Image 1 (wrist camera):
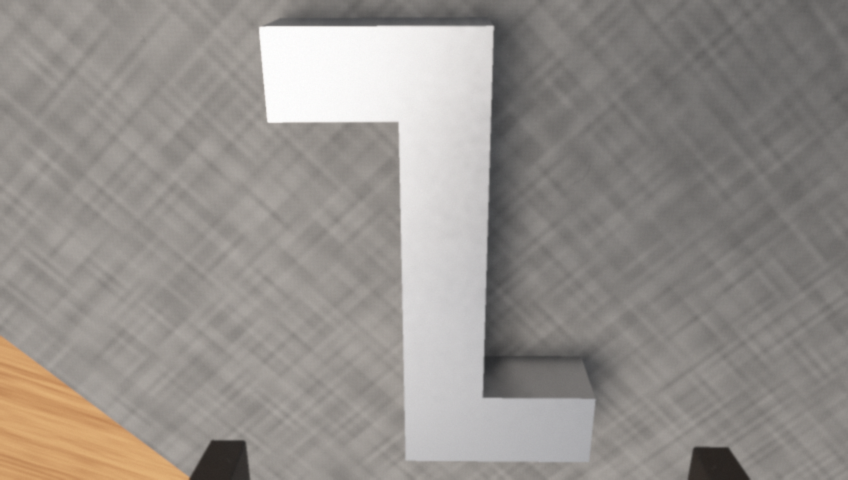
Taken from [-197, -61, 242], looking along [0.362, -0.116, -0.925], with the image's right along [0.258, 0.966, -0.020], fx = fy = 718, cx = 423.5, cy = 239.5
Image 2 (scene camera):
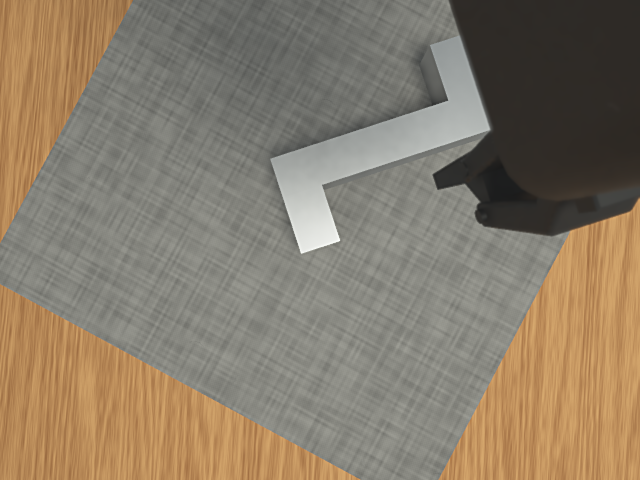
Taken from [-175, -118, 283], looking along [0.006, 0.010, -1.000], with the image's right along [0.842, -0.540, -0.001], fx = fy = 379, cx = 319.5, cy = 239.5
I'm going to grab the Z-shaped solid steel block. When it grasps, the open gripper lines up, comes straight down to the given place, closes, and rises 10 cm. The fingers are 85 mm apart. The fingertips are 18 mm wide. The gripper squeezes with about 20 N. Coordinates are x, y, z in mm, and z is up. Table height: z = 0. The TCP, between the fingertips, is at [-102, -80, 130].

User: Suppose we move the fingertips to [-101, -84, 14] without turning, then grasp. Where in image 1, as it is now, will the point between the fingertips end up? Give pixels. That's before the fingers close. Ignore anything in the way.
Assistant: [443, 253]

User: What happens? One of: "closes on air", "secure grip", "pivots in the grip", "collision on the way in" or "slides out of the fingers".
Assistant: secure grip

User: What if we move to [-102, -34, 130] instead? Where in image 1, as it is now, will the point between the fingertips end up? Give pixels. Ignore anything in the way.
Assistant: [702, 433]

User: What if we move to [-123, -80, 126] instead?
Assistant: [440, 382]
